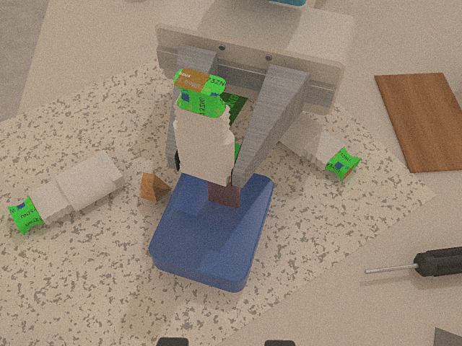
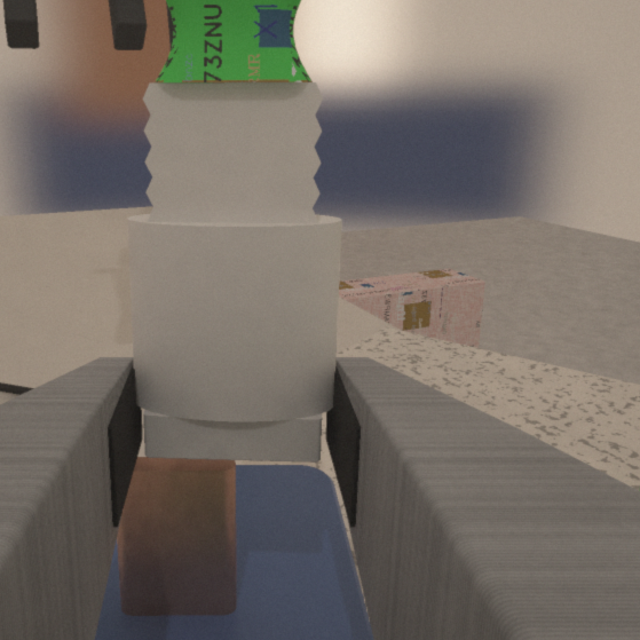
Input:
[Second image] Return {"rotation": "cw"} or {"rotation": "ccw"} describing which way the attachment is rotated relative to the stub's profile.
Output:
{"rotation": "cw"}

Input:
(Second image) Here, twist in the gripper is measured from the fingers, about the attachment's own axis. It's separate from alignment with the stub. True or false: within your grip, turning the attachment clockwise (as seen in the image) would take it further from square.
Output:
True

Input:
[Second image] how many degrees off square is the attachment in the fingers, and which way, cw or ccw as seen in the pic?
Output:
3° cw

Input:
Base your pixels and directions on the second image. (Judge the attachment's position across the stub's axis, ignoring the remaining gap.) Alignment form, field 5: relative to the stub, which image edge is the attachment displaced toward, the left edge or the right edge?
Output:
Right edge

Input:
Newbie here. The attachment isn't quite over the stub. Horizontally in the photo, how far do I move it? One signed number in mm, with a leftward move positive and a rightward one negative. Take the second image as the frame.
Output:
+11.4 mm

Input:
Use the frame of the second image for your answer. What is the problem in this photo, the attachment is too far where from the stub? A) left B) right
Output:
B
